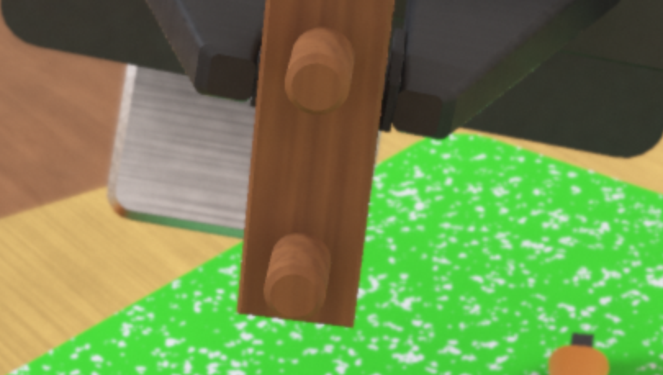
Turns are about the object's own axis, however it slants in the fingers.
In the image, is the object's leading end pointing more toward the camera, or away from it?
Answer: Toward
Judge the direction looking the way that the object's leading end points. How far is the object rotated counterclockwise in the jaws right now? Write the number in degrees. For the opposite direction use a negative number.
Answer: -4
